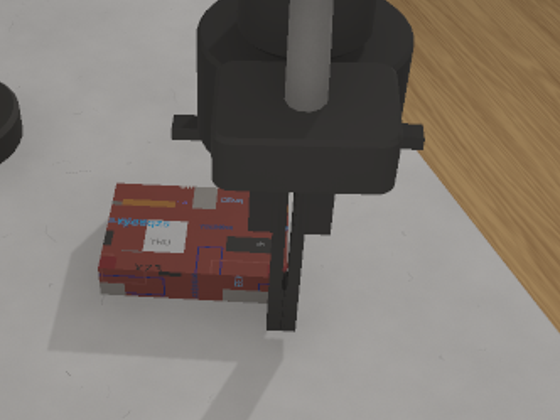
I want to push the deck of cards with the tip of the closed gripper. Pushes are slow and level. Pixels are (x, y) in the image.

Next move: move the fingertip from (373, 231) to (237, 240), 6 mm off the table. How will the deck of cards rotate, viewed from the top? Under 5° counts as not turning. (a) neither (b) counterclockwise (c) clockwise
a
